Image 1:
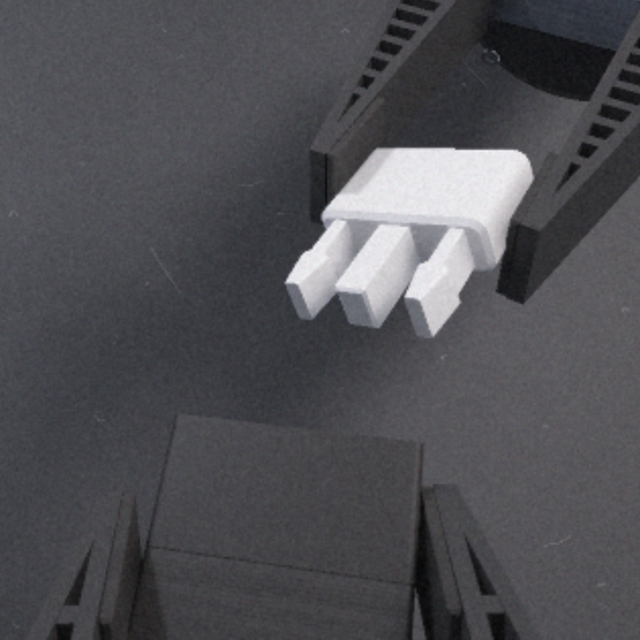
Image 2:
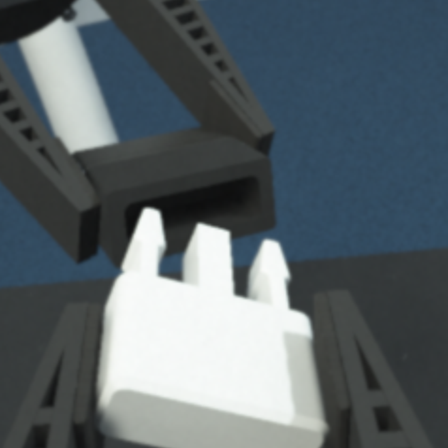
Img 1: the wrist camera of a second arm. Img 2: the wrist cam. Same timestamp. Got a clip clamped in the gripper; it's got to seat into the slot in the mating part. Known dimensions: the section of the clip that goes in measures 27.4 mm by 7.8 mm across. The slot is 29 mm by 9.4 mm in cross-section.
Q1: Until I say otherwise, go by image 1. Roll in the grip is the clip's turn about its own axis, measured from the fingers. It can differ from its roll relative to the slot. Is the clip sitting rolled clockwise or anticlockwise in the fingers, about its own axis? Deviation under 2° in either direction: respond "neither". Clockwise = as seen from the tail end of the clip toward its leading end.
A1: Clockwise
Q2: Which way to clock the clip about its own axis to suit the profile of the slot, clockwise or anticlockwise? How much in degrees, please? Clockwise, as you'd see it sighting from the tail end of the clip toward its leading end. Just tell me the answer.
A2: Anticlockwise, 21°
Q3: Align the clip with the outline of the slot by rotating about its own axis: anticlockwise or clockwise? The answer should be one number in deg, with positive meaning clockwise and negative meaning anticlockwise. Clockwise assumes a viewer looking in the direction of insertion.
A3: -21
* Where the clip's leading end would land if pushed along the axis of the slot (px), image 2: (166, 205)
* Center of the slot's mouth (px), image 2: (195, 211)
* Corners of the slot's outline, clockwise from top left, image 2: (123, 204), (258, 174), (262, 217), (128, 251)
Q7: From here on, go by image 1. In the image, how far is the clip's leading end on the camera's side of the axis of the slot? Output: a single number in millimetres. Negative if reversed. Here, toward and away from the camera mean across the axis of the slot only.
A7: 3.2
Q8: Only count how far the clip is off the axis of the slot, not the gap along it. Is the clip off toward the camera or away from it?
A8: toward
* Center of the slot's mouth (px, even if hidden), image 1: (300, 445)
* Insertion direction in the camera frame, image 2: [-0.39, -0.09, 0.92]
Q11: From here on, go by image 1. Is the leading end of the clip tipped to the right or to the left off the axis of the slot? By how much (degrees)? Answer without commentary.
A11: Left, 23°
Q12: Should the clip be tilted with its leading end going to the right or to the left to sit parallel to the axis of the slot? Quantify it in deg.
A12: Right, 23°
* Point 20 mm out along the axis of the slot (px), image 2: (235, 246)
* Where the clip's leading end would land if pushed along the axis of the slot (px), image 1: (339, 444)
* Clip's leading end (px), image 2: (205, 243)
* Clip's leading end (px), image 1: (355, 309)
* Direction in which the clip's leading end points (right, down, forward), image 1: [-0.52, 0.55, -0.65]
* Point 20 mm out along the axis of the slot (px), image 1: (318, 319)
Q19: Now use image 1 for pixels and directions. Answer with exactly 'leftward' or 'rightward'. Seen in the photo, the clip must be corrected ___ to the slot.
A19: leftward
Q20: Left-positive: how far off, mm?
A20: -5.5 mm
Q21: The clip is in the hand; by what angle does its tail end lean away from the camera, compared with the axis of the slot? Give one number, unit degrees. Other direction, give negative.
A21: 14
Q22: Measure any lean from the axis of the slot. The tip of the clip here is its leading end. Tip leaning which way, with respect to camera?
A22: Toward the camera.
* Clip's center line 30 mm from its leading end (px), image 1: (434, 196)
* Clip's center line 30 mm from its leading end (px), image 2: (210, 383)
